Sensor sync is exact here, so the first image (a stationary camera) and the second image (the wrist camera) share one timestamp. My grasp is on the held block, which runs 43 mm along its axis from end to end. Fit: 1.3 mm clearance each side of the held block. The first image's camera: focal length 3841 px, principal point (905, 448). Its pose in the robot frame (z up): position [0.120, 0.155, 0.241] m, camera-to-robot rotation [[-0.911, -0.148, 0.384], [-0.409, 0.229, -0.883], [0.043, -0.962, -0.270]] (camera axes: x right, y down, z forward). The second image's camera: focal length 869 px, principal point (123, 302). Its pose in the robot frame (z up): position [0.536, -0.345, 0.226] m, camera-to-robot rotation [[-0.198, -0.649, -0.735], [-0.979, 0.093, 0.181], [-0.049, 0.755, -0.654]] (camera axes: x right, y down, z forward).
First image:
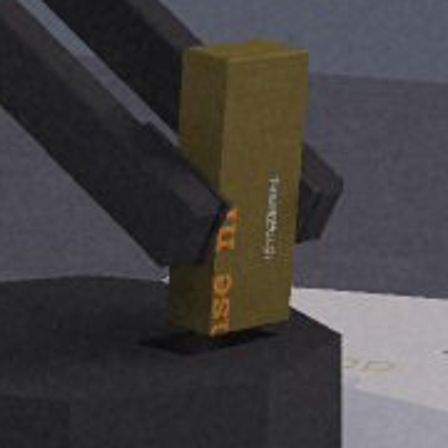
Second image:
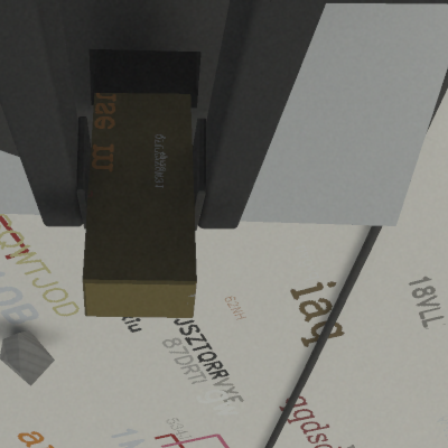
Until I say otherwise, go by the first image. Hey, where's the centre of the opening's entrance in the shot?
(207, 338)
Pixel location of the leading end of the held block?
(227, 322)
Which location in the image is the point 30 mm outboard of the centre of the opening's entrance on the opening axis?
(206, 146)
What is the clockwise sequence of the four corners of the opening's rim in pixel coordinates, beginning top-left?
(133, 343), (225, 321), (280, 334), (188, 357)
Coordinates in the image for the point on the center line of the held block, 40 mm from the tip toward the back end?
(245, 65)
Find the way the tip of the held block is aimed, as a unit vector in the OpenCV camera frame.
[-0.12, 0.95, 0.29]
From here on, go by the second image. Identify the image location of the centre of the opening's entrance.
(144, 79)
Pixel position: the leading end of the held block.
(142, 111)
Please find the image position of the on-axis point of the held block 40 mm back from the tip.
(139, 287)
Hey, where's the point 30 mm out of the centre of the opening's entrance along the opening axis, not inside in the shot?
(138, 191)
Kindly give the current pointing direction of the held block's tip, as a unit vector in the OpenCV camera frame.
[0.02, -0.80, 0.60]
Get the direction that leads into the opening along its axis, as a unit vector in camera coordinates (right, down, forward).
[0.05, -0.75, 0.65]
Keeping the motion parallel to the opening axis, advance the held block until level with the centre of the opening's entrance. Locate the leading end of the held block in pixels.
(142, 100)
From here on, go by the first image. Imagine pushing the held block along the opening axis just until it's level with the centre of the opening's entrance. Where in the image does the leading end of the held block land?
(227, 344)
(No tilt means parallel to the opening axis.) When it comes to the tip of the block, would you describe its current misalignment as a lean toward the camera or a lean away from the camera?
Away
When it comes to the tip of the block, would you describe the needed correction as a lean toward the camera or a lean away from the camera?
Toward
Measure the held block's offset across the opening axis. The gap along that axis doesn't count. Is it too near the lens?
Yes
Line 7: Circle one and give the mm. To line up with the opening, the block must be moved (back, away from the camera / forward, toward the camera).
Back, away from the camera, 3.4 mm
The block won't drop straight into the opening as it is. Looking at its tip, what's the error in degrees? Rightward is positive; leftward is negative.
-4°
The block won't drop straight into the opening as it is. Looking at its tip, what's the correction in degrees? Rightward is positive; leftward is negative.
+4°
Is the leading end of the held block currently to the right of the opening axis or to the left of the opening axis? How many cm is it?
right, 0.31 cm
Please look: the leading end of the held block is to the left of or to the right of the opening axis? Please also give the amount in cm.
right, 0.31 cm
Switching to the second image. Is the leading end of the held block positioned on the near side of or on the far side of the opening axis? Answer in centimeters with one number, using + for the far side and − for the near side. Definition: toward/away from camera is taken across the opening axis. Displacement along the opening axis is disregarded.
0.46
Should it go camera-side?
Yes.
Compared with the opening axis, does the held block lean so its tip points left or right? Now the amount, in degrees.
left, 2 degrees
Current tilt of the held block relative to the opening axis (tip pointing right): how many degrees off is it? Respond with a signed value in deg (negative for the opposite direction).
-2
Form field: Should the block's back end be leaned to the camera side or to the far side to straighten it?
The back end should be leaned 4° to the camera side.
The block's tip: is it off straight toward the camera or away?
Toward, by 4°.
